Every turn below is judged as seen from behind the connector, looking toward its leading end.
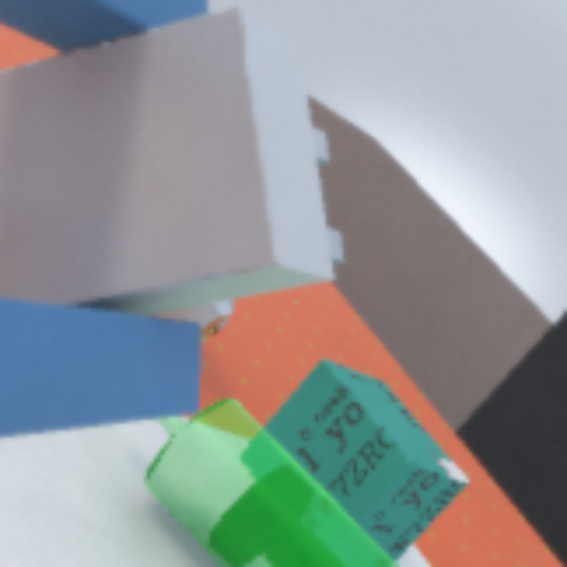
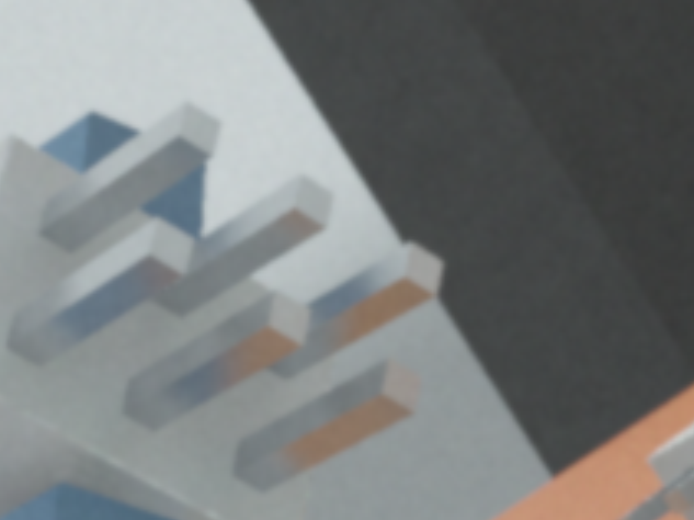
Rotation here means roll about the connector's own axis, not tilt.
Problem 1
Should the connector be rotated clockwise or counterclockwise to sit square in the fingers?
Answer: clockwise

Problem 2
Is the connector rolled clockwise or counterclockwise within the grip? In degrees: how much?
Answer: 10° counterclockwise
